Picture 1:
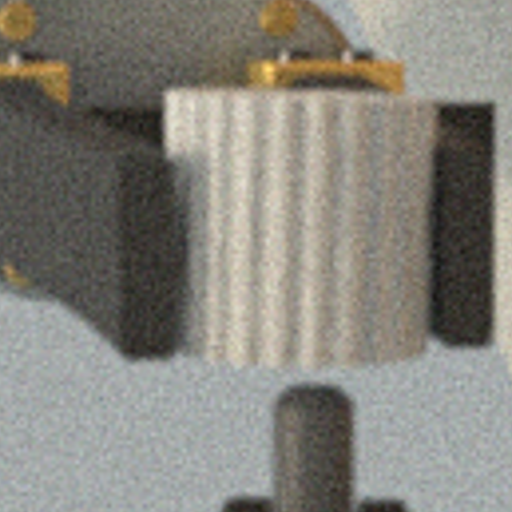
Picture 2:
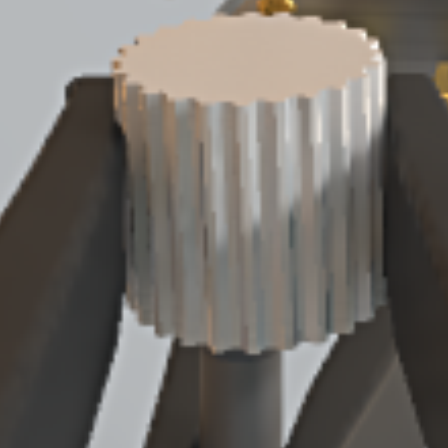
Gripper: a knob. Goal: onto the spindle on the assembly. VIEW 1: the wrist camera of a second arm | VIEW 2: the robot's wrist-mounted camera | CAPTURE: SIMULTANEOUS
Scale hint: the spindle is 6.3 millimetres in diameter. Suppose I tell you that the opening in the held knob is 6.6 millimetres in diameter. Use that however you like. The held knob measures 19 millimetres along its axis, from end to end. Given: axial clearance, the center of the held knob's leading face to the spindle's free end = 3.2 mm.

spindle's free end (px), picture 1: (312, 388)
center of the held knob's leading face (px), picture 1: (295, 346)
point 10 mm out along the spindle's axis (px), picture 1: (311, 256)
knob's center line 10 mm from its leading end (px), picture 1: (299, 212)
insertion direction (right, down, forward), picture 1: [0.01, 0.98, 0.18]
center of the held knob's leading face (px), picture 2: (257, 290)
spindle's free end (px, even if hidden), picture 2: (240, 329)
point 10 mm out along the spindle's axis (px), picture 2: (240, 207)
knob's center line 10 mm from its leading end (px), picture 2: (252, 166)
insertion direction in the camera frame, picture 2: [0.00, 0.96, 0.27]
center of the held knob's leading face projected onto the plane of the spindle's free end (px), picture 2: (257, 329)
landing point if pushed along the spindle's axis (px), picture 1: (296, 388)
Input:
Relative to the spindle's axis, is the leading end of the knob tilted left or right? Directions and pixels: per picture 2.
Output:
right
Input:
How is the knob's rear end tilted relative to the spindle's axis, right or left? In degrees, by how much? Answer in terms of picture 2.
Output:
2° left
